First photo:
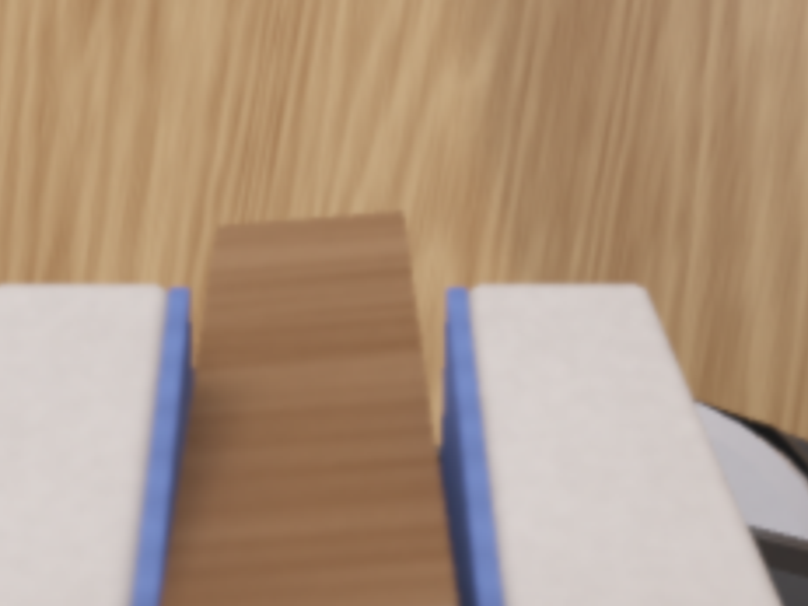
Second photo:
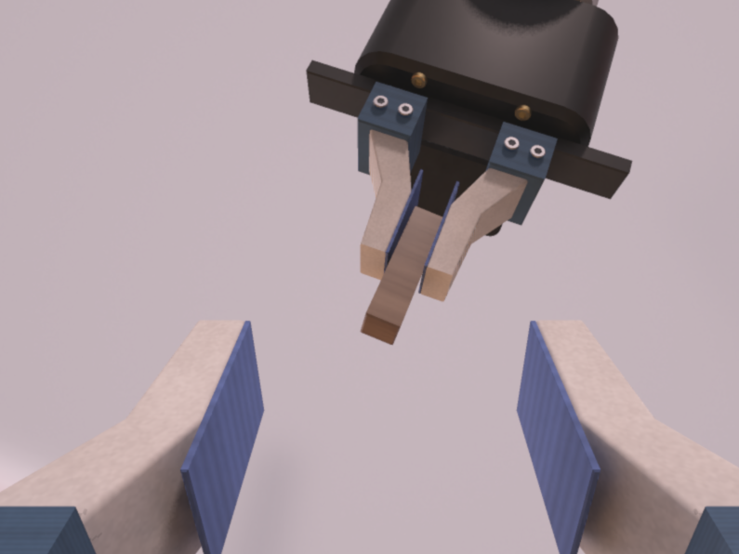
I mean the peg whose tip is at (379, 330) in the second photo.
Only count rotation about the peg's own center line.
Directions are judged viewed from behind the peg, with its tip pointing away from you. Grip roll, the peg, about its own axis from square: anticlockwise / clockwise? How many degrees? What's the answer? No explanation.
anticlockwise, 5 deg
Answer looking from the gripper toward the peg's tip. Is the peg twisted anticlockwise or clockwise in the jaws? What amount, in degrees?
anticlockwise, 5 deg
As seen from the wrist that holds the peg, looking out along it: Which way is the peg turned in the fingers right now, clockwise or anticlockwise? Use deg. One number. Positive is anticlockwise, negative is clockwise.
5
